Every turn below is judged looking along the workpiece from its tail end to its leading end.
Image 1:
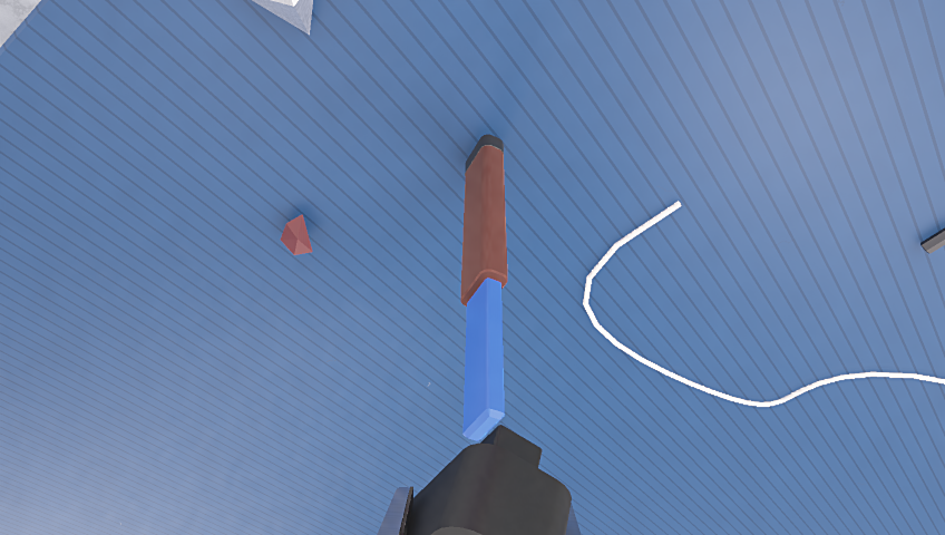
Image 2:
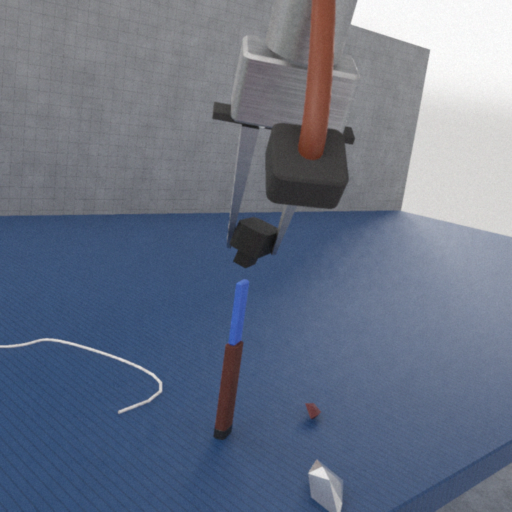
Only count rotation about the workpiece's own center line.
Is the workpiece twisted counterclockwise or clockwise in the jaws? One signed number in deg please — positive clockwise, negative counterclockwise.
28
